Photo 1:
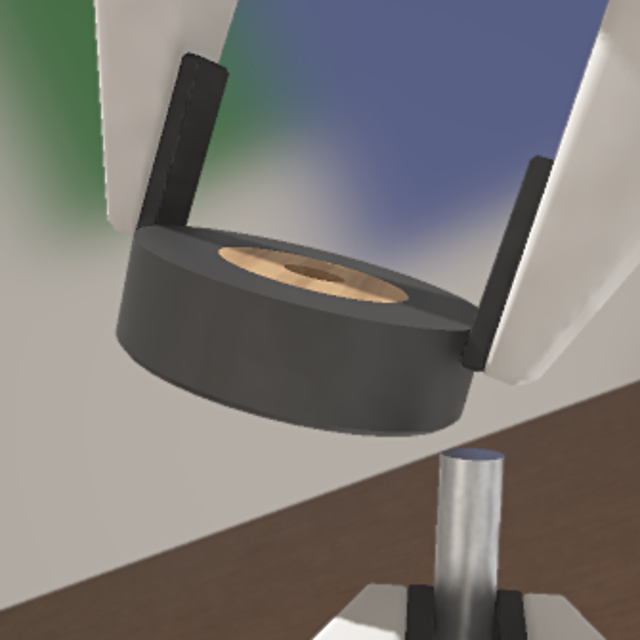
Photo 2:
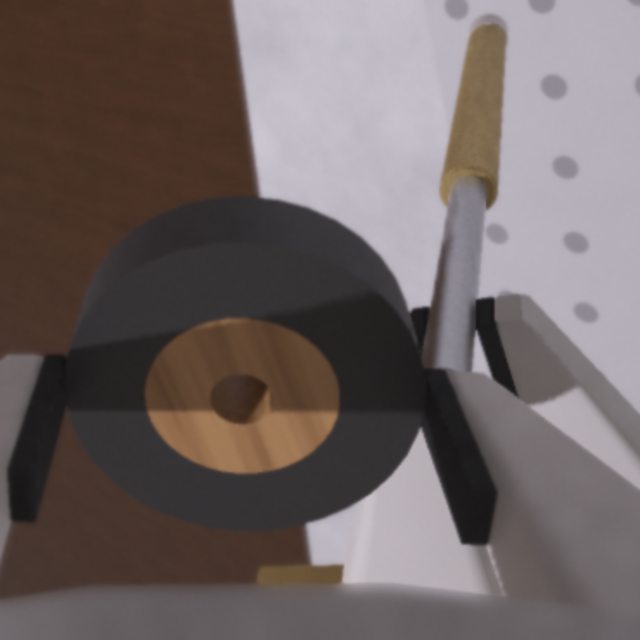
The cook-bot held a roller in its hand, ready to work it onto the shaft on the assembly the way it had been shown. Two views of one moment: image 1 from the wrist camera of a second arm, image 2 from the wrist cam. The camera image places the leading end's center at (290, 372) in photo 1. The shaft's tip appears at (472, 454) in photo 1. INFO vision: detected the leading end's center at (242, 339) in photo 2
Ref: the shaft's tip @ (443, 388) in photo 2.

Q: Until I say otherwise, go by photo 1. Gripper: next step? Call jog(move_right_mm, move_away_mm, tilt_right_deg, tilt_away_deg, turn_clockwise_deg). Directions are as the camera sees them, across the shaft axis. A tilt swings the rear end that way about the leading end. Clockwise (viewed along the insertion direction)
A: jog(17.9, -13.5, -12, 7, 0)
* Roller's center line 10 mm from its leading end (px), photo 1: (313, 278)
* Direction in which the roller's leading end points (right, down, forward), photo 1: [-0.24, 0.93, 0.29]
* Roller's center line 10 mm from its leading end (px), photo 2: (241, 396)
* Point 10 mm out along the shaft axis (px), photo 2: (436, 444)
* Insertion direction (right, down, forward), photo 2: [0.34, -0.42, 0.84]
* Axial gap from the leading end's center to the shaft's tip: 5.2 mm
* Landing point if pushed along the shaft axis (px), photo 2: (253, 316)
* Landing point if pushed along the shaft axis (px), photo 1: (289, 422)
